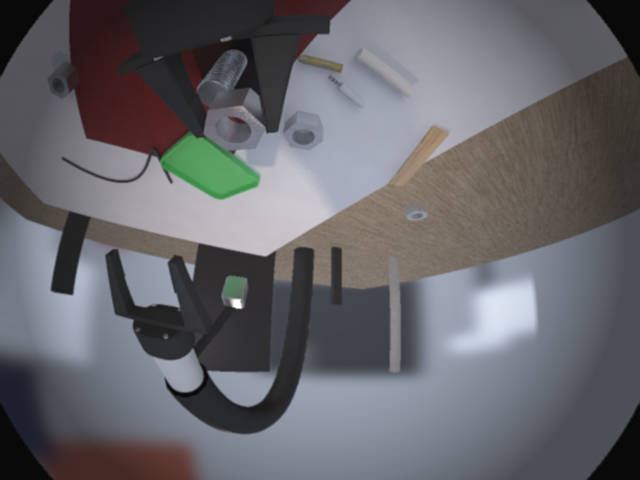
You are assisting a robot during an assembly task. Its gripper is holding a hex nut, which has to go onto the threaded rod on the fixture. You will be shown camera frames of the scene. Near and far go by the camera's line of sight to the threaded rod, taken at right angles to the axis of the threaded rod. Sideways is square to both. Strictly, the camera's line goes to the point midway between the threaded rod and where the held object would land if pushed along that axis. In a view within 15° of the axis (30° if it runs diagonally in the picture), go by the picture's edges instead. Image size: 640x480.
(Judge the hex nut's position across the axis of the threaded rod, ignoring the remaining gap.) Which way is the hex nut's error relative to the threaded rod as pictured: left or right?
Right
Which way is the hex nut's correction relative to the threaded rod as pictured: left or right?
Left
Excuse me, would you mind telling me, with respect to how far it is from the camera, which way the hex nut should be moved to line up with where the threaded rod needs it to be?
Nearer the camera
